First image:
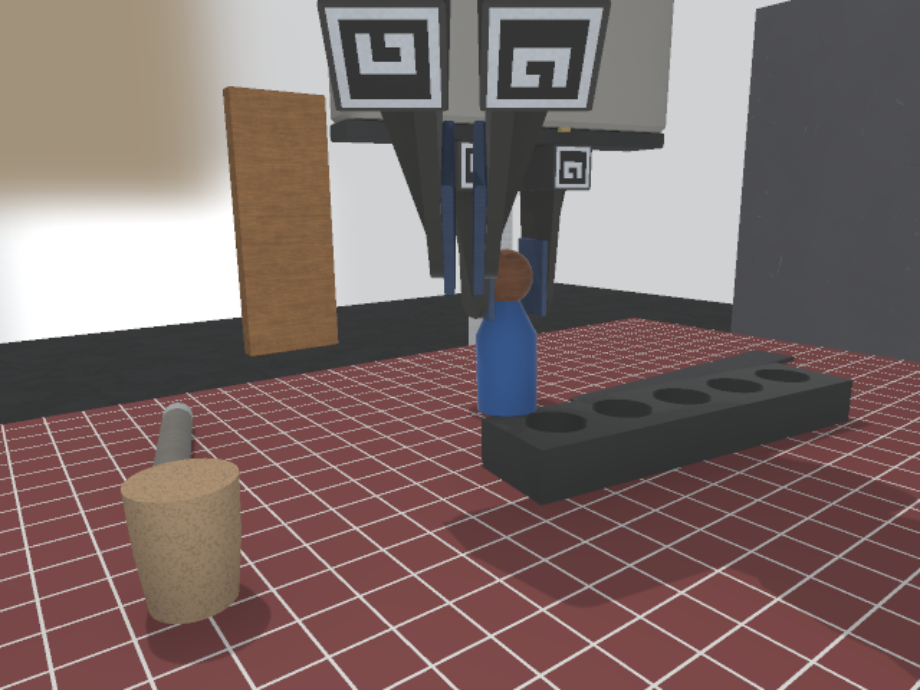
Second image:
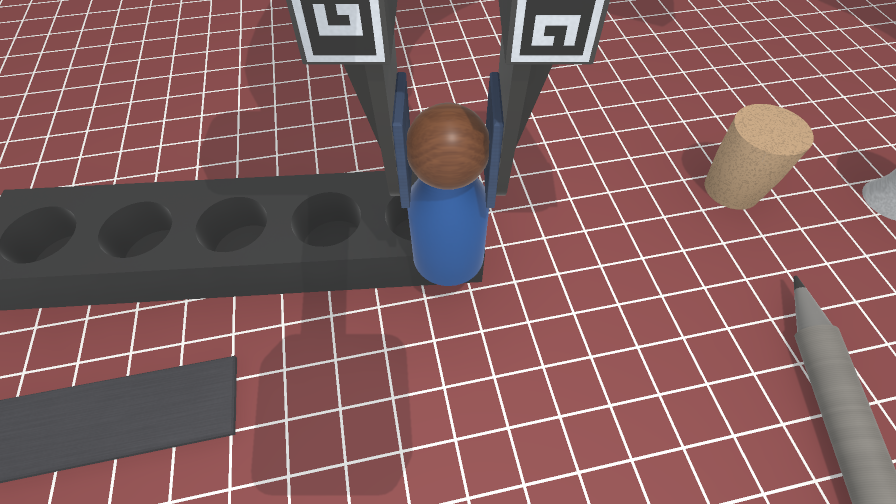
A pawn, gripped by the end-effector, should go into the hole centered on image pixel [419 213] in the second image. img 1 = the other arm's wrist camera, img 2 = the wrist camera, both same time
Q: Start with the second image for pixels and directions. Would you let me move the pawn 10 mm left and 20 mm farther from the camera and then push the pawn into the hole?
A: No. Tilt the pawn's back end 3 deg farther from the camera, pivoting on its lower end. Then make that move, and guide it straight in.

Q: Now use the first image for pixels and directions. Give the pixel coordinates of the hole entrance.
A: (555, 421)

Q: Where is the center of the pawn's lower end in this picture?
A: (507, 409)

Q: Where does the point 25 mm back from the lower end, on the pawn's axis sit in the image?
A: (506, 350)

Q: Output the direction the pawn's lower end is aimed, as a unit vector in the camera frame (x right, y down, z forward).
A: [0.03, 0.99, 0.17]

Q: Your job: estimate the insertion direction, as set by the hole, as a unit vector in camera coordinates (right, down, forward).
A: [0.01, 0.98, 0.22]

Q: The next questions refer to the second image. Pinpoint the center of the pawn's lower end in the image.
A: (448, 255)

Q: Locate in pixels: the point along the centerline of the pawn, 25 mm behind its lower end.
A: (448, 214)

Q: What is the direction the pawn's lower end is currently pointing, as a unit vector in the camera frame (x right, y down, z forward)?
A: [0.00, 0.52, 0.85]

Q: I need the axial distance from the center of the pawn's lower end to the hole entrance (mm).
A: 1

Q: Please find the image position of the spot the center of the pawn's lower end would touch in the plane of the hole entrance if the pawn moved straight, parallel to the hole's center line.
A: (448, 257)

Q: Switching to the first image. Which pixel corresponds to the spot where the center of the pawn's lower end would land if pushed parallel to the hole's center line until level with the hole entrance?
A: (507, 411)
